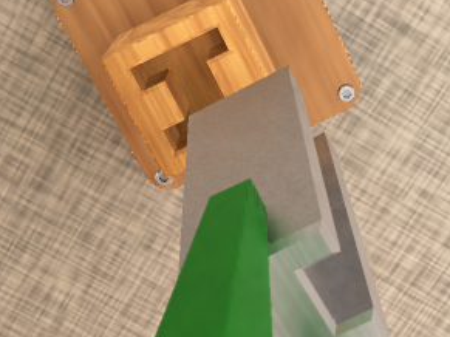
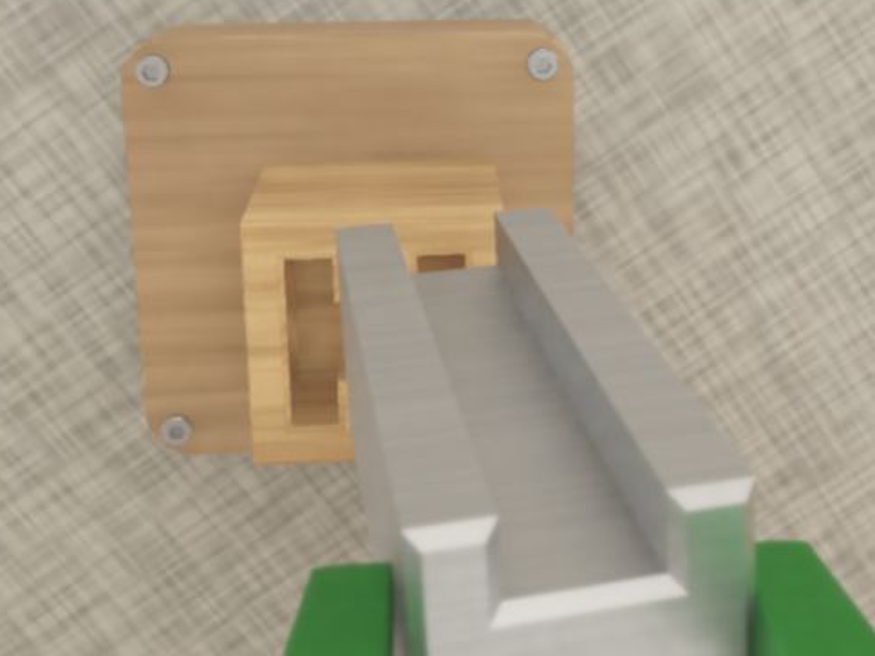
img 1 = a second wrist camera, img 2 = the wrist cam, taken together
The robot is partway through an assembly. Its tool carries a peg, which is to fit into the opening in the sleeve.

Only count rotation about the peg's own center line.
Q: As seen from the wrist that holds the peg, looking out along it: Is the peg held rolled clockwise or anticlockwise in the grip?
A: anticlockwise
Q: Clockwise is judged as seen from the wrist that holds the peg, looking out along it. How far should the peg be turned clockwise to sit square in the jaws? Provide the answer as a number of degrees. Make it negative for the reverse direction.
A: 2.1
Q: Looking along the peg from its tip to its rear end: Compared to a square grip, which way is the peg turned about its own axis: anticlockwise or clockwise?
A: clockwise
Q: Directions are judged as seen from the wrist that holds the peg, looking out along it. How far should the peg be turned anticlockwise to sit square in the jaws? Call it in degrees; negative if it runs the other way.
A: -2.1
